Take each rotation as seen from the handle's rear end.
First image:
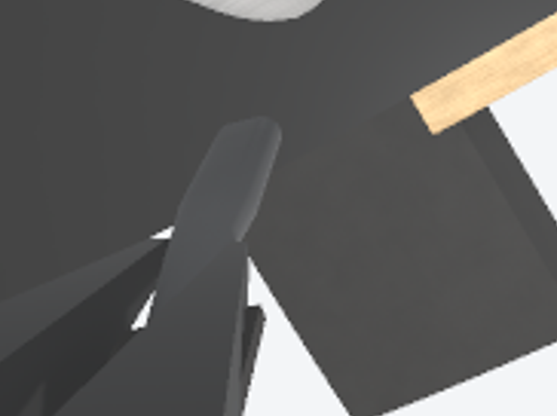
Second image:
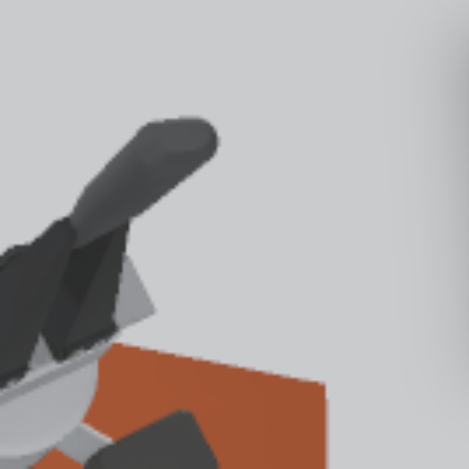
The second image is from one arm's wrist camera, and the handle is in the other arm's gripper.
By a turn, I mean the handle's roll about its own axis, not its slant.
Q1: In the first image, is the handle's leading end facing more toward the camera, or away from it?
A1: Away
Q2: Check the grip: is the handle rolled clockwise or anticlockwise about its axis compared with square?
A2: Anticlockwise
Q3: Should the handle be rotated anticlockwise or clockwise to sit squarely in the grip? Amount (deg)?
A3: Clockwise, 14°
